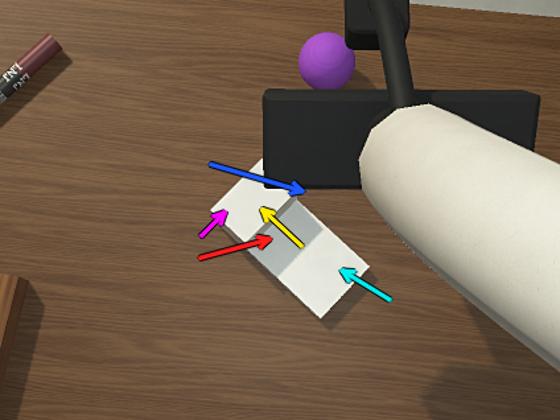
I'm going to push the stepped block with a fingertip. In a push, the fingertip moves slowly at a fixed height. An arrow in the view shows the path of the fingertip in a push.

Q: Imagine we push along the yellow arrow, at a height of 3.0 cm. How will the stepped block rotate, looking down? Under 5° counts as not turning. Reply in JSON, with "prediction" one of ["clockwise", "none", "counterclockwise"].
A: {"prediction": "none"}
